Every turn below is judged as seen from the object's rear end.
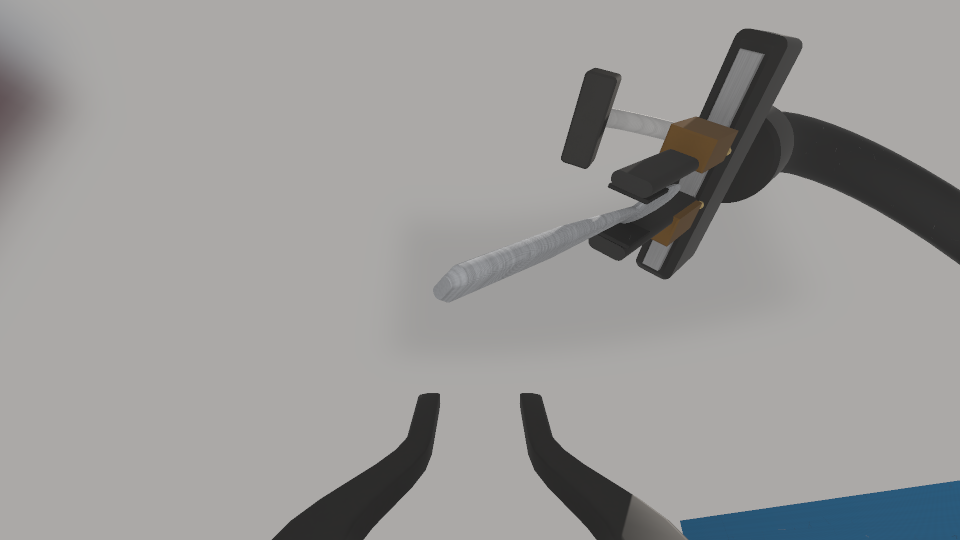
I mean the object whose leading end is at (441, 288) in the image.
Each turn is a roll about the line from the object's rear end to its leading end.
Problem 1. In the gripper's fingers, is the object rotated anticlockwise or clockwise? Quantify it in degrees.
28° anticlockwise
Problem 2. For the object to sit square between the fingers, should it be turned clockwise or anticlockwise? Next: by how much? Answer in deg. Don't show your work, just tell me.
28° clockwise
